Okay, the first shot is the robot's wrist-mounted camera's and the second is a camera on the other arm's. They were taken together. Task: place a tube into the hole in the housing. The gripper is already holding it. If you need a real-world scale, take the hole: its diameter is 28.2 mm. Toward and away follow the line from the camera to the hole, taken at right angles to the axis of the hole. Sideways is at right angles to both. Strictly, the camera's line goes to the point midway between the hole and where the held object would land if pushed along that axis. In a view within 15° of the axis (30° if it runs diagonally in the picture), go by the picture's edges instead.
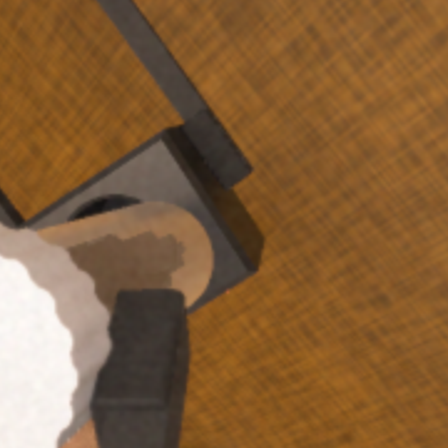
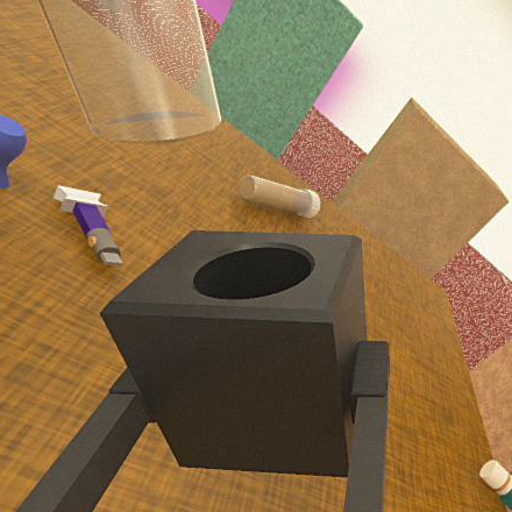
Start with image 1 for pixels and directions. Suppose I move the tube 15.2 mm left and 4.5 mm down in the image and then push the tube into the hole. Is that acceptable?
No. Swing the tube's tail end 6 deg right and 3 deg down in the image, pivoting on its tip. Then make that move, and push it straight in.
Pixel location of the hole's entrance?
x=117, y=253
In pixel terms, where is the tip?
x=158, y=257
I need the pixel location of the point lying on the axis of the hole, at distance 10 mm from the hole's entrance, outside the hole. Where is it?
x=109, y=260
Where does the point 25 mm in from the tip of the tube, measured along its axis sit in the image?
x=126, y=274
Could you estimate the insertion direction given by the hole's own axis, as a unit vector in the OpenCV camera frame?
[0.02, -0.22, 0.97]
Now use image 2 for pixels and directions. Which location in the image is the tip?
x=160, y=126
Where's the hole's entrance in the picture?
x=253, y=267
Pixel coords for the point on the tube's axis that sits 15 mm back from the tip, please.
x=132, y=39
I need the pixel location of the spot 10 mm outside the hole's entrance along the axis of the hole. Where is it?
x=243, y=228
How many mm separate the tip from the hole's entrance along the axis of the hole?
30.3 mm
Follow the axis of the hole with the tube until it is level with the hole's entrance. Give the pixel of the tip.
x=201, y=257
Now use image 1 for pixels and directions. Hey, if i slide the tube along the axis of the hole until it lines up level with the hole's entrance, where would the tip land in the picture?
x=176, y=236
